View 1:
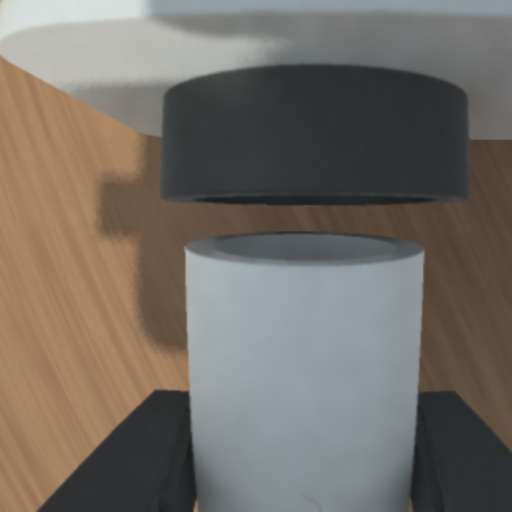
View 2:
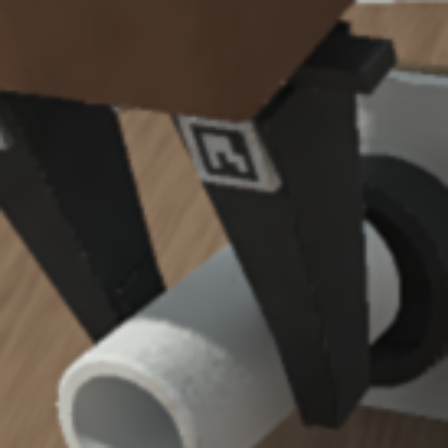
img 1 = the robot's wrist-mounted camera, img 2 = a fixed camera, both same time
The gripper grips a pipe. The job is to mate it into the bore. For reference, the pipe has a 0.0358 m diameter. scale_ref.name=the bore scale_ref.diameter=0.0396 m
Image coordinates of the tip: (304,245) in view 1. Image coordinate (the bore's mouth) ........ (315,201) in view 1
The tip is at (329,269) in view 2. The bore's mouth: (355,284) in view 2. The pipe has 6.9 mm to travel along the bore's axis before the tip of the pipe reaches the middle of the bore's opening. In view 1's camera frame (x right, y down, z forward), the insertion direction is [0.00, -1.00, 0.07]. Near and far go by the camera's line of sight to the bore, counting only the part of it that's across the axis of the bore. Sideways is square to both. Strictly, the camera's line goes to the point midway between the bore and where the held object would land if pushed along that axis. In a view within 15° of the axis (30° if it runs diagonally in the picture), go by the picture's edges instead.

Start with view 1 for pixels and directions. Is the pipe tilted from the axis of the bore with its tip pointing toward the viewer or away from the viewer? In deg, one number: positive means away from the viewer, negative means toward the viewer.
-6.3
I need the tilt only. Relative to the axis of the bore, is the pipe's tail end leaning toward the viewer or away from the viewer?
away
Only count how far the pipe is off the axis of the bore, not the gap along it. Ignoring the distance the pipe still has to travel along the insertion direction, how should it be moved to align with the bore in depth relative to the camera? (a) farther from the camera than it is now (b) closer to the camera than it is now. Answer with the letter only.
a
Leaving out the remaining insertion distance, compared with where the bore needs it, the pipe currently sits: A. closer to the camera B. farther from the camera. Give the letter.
A
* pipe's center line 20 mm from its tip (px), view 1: (303,370)
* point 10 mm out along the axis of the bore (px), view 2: (329,301)
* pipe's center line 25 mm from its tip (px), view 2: (263,324)
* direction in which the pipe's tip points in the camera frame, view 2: [0.45, -0.35, 0.82]
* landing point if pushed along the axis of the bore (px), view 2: (346,258)
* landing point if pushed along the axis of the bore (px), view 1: (304,199)
